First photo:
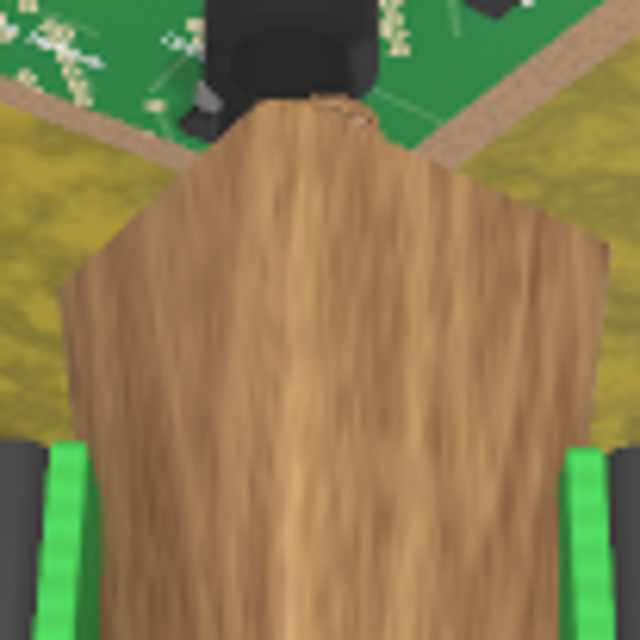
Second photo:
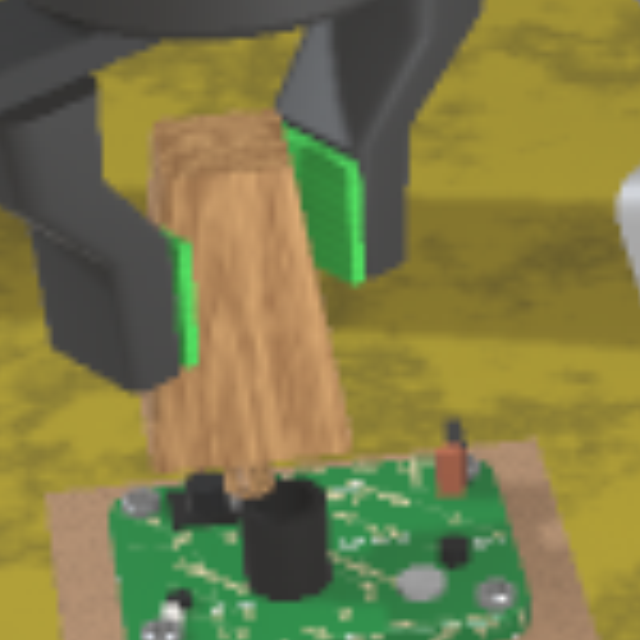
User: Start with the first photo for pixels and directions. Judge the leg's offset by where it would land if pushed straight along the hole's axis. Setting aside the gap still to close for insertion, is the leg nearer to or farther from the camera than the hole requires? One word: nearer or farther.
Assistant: farther

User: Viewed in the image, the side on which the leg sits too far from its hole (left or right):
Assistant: Right
